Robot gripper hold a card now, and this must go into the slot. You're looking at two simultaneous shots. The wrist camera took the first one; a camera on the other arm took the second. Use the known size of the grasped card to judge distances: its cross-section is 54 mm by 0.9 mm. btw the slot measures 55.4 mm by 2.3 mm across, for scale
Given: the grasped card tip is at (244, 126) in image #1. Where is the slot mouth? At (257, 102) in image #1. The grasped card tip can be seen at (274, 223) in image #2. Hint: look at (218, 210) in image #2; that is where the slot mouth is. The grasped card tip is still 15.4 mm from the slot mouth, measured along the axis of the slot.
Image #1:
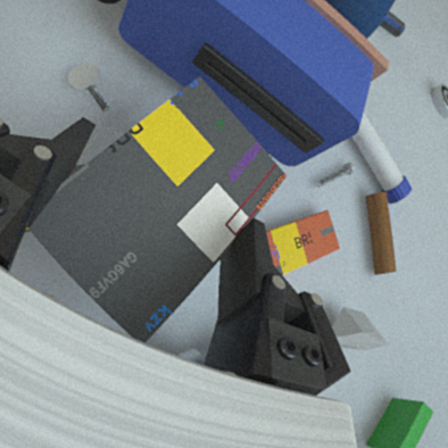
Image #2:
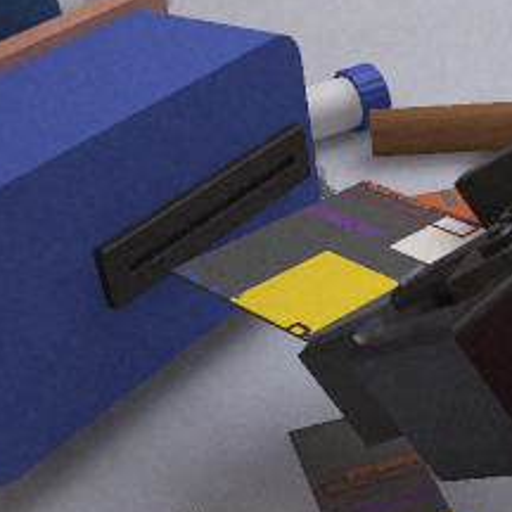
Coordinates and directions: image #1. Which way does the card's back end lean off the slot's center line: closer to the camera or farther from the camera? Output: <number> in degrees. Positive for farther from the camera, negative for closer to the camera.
-2
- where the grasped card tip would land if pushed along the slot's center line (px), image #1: (258, 102)
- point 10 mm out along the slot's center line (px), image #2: (254, 220)
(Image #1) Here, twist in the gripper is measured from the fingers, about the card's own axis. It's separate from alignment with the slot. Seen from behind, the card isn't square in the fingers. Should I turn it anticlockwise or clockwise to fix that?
anticlockwise
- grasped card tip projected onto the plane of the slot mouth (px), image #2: (217, 208)
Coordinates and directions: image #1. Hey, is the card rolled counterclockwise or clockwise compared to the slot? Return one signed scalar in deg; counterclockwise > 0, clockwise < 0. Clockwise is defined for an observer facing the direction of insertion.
-2
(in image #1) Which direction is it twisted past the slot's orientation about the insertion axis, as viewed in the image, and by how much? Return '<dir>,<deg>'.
clockwise,2
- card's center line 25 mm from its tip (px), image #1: (205, 164)
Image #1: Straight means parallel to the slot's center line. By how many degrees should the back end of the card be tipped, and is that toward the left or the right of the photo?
11°, toward the right.
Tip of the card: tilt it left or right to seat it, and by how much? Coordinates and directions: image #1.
Left by 11°
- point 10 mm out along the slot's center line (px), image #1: (248, 118)
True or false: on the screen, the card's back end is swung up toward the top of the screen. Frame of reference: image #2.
False
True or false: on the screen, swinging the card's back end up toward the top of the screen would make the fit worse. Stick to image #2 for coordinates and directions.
False
